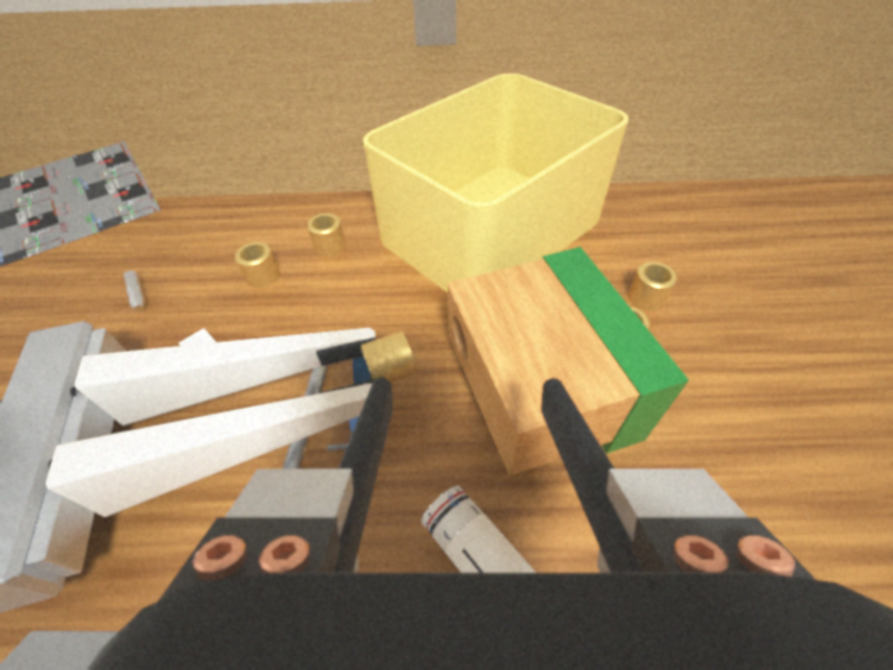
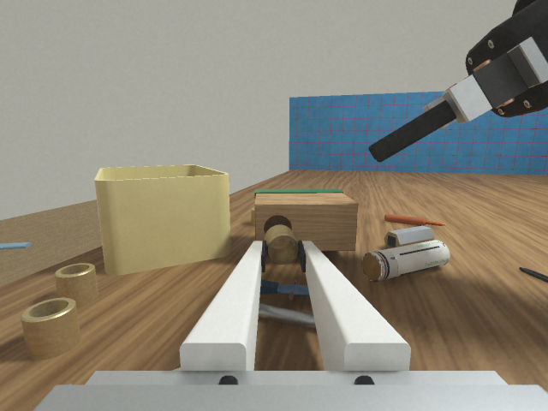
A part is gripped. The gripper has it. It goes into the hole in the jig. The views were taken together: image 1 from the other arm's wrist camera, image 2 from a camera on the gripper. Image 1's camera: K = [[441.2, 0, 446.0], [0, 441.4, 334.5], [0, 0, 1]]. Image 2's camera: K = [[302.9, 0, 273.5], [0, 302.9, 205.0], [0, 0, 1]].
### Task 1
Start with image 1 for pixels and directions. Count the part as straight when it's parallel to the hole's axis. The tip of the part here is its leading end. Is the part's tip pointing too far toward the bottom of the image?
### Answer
No
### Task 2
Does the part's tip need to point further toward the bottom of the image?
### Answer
Yes
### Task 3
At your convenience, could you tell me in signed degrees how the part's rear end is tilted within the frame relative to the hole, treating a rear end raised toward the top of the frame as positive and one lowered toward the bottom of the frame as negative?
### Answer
-5°
